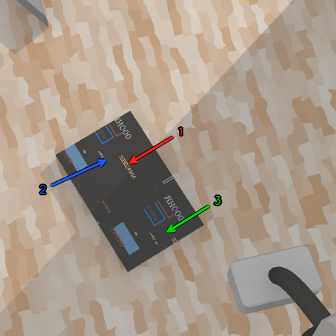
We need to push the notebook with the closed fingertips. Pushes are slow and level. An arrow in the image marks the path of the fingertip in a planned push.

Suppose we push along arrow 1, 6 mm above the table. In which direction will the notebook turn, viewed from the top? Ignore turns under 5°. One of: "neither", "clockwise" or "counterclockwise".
counterclockwise
